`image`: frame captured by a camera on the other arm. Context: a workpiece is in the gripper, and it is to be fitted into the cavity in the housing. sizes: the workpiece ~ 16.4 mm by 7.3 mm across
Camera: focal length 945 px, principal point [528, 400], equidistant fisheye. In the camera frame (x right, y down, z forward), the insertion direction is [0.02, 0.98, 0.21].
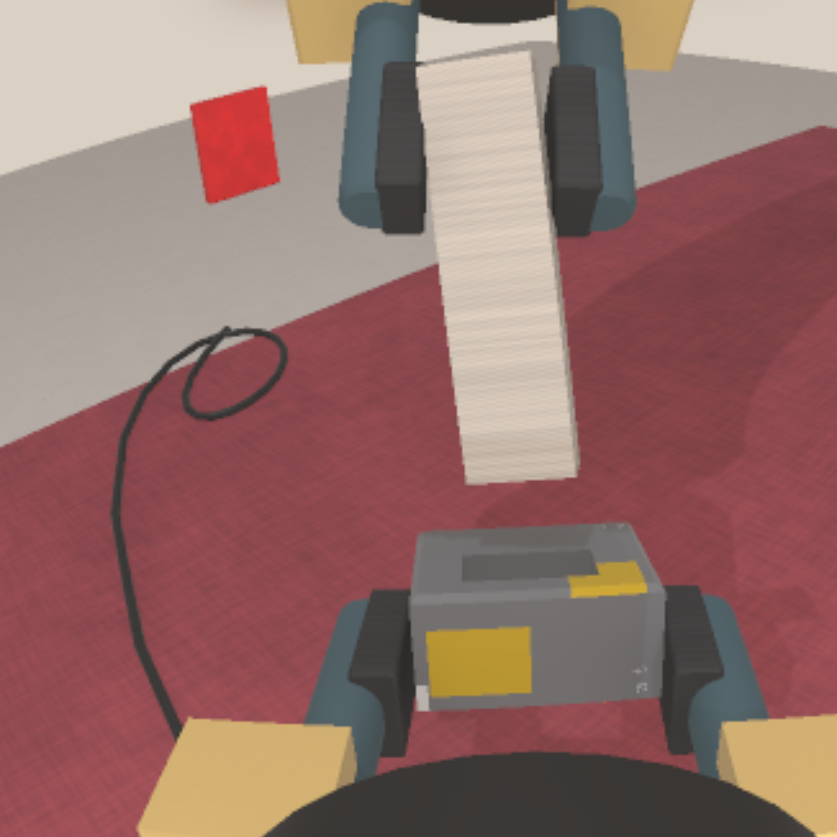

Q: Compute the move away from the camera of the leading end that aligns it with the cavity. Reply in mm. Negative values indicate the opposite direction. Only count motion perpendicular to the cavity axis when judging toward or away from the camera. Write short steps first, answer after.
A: Leading end at [524, 473], cavity at [528, 565]
Gap along the axis ≈ 11.2 mm
Pushed straight in, it lands at [526, 543]
Its miss has a component of 21.8 px away from the camera
Scale that way ≈ 2.4 px/mm
Offset = 21.8 / 2.4 = 9.1 mm
So: -9.1

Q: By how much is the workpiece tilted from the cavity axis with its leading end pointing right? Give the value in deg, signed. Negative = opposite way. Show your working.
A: Leading end at [524, 473]
50 mm back along its center line: [485, 138]
If it were straight, that would be at [515, 136]
The difference has a component of 30.0 px left
At about 6.98 px/mm, that's 30.0 / 6.98 = 4.3 mm
Its back end leans asin(4.3 / 50) = 5° that way, so its leading end points right
So: 5

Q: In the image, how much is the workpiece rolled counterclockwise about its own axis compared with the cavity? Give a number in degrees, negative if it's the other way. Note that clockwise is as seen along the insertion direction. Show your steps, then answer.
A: Across its leading end, its midline runs from [471, 477] to [578, 470]
Matched to the cavity, that would run from [470, 480] to [577, 467]
So it's rolled about 12° clockwise
So: -12

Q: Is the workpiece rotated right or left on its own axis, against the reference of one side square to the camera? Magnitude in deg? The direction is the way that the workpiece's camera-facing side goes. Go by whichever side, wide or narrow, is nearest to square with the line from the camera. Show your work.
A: Across its leading end, its midline runs from [471, 477] to [578, 470]
Square to the camera, that would run from [470, 480] to [578, 467]
So it's rolled about 10° left
So: left, 10 degrees

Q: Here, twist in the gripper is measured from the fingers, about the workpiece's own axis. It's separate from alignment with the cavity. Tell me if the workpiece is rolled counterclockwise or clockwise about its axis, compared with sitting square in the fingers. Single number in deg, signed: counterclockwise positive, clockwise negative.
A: -12

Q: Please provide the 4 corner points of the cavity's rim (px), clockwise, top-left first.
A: [462, 555], [590, 549], [599, 574], [462, 581]

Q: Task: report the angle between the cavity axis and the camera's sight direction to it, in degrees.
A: 68 degrees

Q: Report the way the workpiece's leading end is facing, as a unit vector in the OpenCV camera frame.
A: [0.11, 0.97, 0.21]

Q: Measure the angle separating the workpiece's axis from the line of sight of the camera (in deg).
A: 74 degrees

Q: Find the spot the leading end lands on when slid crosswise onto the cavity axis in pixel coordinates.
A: [527, 491]

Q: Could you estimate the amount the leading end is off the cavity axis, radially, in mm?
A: 9.1 mm
